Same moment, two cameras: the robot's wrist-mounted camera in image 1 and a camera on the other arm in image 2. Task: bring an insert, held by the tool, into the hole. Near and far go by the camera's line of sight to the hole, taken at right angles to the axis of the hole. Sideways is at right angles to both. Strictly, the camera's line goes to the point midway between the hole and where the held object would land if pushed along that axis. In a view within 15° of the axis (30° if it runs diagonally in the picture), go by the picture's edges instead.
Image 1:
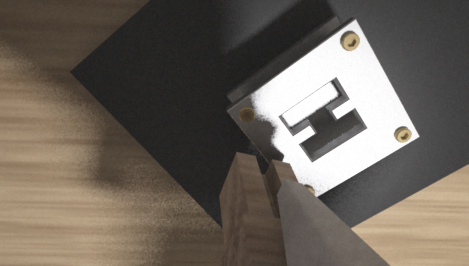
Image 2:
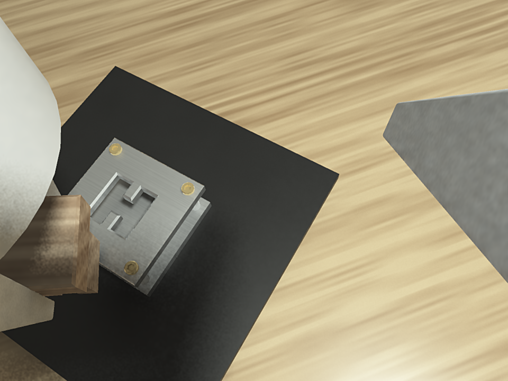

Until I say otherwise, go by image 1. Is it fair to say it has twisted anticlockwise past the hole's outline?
Yes

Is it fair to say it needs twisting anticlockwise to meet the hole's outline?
No

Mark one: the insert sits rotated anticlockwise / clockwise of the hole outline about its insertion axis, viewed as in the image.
anticlockwise

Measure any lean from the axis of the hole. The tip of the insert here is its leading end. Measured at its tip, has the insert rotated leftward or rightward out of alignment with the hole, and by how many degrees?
Leftward, 2°

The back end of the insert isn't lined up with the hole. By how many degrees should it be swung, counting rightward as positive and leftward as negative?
-2°

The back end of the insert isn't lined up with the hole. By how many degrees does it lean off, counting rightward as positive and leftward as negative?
+2°

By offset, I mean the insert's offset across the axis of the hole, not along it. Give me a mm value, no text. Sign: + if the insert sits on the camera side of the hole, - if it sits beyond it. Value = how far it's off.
-10

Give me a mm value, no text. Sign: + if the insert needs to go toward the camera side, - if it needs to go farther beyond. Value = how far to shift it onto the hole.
10

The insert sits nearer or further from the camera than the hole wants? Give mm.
Further, 10 mm.

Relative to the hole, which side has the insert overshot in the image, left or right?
Left

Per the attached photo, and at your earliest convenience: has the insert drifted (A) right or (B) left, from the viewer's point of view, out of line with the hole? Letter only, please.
B

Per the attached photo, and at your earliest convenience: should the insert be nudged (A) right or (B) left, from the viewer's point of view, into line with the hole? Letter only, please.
A

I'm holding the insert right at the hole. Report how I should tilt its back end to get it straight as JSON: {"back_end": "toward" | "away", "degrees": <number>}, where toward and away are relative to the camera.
{"back_end": "toward", "degrees": 9}
